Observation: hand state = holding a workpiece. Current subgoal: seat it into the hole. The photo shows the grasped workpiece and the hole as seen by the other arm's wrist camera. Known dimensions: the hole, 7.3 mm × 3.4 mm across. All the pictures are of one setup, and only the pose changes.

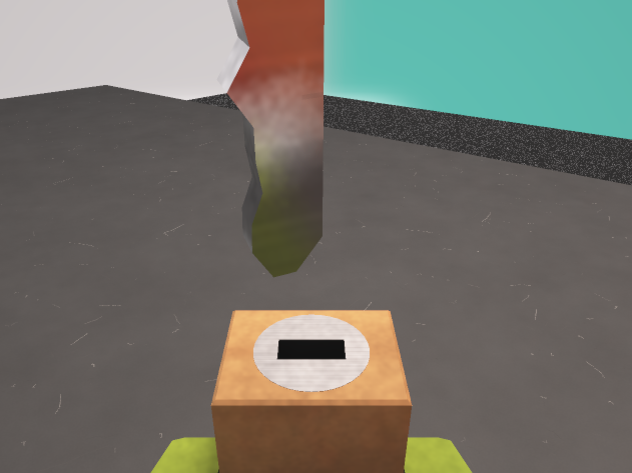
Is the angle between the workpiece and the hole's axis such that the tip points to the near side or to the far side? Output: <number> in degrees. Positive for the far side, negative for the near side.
+8.2
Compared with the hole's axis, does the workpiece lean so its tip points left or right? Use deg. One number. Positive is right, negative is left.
+0.6
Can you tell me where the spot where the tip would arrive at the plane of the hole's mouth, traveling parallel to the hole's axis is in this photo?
[284, 390]
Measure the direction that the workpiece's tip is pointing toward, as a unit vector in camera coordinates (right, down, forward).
[0.01, 0.81, 0.59]

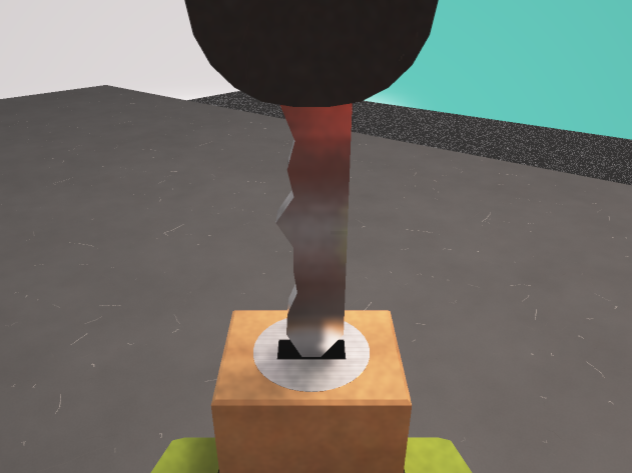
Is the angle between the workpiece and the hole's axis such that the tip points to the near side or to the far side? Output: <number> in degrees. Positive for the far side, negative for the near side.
0.0
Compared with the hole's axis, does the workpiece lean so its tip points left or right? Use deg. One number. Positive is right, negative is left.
0.0
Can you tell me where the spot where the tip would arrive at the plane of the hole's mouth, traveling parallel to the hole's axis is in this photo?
[311, 349]
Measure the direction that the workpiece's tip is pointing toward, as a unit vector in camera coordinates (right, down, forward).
[0.00, 0.88, 0.47]

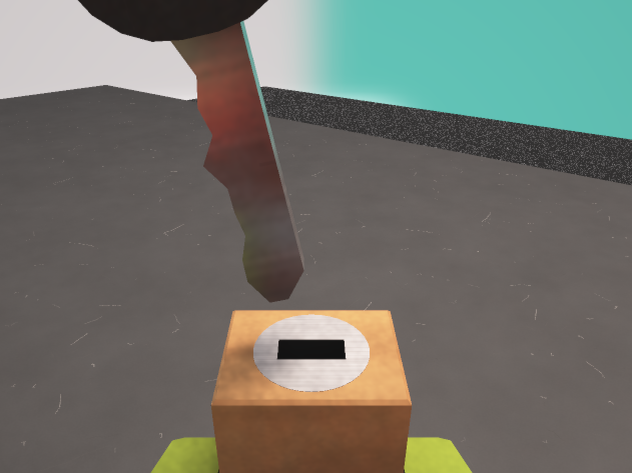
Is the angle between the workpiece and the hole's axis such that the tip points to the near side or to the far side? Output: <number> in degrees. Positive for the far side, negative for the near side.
-1.0
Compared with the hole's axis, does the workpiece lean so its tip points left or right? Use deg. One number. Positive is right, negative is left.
+12.1
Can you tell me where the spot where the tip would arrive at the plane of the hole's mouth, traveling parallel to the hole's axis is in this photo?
[281, 337]
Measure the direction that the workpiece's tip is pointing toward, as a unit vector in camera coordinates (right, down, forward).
[0.21, 0.87, 0.45]

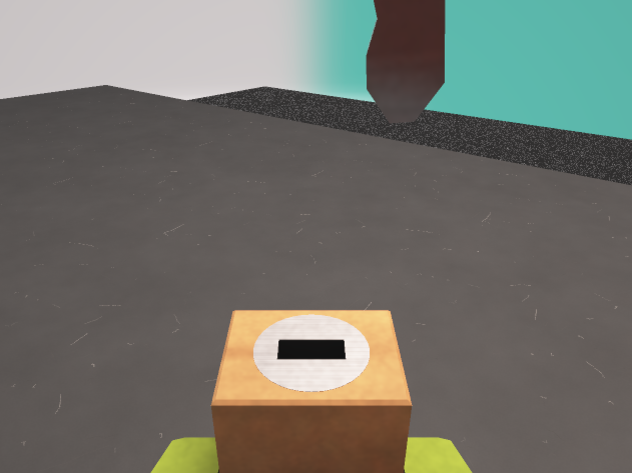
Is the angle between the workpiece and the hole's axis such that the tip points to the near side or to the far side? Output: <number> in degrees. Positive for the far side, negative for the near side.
+9.8
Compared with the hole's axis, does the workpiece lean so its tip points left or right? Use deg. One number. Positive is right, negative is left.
+7.8
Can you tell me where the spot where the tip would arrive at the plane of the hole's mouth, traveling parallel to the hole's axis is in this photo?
[382, 356]
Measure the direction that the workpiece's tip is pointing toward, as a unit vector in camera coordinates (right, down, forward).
[0.15, 0.79, 0.59]

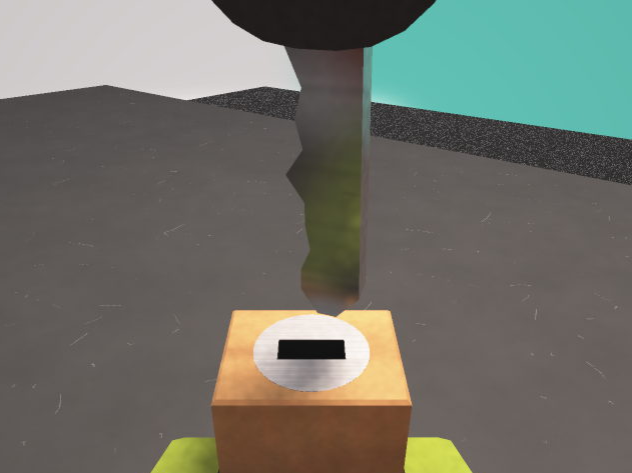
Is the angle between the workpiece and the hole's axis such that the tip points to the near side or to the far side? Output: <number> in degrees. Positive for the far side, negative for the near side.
+9.0
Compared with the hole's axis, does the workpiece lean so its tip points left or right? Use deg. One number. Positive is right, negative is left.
+2.2
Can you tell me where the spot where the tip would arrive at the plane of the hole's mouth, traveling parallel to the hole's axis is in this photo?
[329, 348]
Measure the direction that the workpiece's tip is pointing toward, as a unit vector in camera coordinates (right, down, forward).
[0.04, 0.80, 0.60]

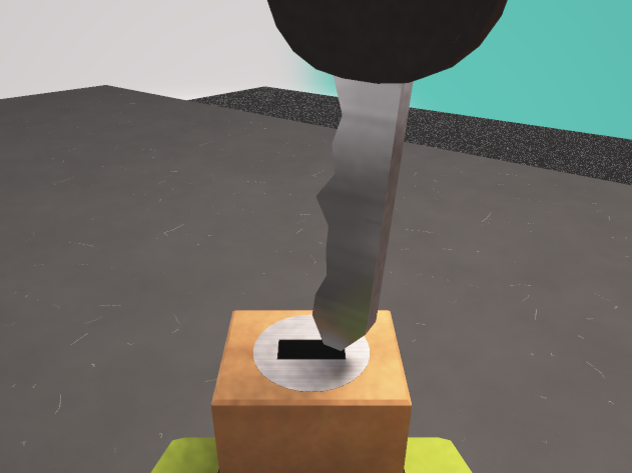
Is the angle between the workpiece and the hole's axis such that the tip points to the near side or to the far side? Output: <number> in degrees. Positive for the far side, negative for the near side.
-1.6
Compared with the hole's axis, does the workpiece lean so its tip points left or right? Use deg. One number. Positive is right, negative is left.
-4.0
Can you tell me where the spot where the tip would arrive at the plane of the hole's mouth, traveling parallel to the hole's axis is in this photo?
[337, 356]
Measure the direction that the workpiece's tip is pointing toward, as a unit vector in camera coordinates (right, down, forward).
[-0.07, 0.89, 0.44]

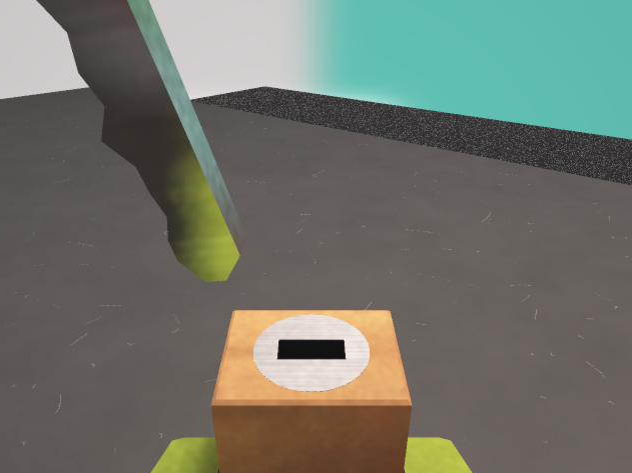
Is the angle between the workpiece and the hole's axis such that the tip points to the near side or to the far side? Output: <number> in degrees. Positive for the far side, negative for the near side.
+13.7
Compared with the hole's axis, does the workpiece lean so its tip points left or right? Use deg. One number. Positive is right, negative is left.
+13.8
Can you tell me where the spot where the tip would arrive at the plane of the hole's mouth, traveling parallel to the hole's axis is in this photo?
[228, 363]
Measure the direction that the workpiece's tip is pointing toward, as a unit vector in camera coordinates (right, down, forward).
[0.21, 0.72, 0.66]

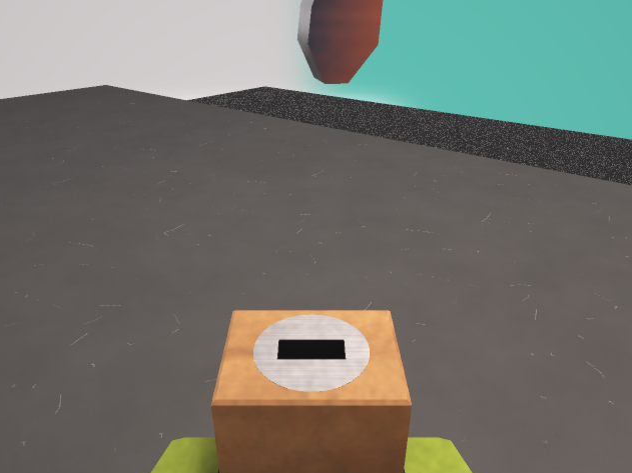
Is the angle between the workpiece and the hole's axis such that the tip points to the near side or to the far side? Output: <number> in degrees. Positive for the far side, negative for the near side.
-0.2
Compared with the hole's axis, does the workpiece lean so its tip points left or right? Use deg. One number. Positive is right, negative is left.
-3.1
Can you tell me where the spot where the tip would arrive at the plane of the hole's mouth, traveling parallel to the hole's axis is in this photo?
[325, 349]
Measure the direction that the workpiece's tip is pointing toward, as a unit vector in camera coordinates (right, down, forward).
[-0.05, 0.88, 0.46]
